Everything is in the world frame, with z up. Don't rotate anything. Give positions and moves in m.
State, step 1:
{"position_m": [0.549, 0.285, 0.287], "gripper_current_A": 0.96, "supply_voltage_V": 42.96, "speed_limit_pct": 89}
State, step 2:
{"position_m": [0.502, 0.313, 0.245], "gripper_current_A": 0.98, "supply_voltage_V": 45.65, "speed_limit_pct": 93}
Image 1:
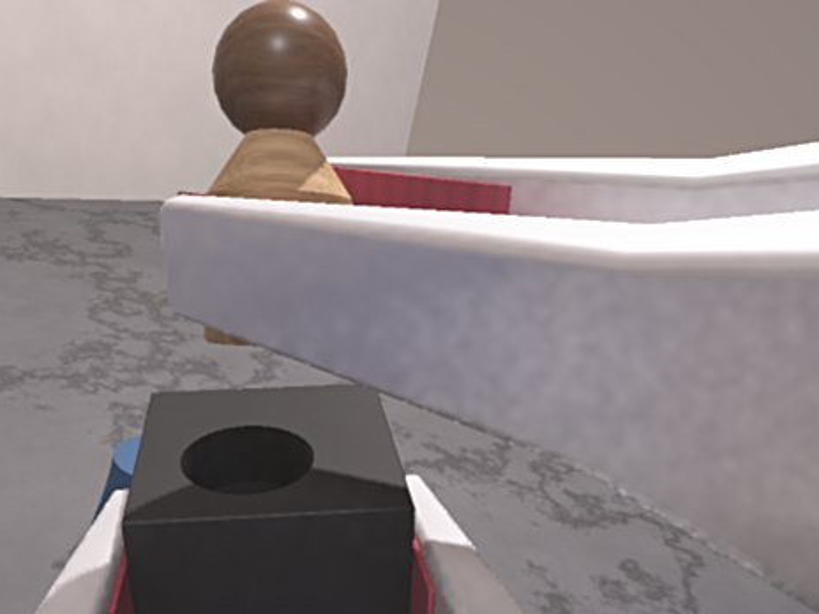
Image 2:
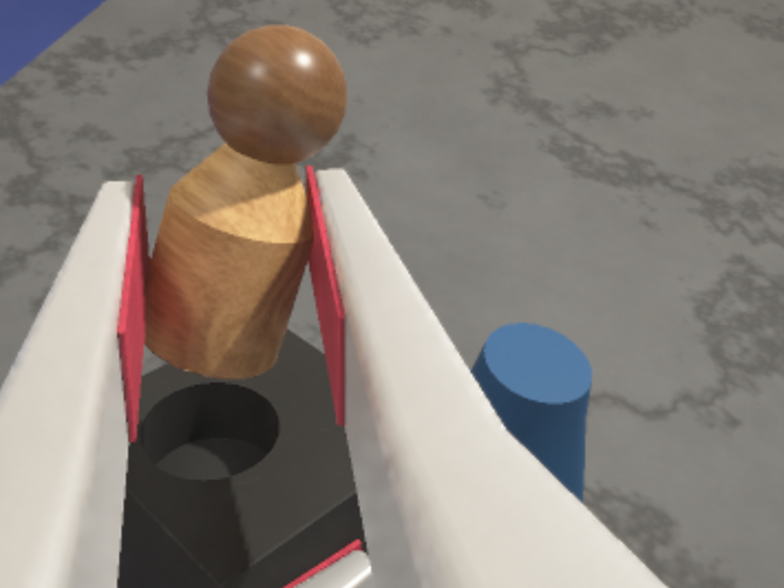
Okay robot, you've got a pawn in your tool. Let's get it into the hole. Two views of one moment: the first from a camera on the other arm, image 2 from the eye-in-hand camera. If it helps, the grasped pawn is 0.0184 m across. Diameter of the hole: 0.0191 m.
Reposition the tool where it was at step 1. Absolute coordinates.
[0.549, 0.285, 0.287]
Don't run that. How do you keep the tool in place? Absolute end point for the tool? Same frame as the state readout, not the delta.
[0.502, 0.313, 0.245]
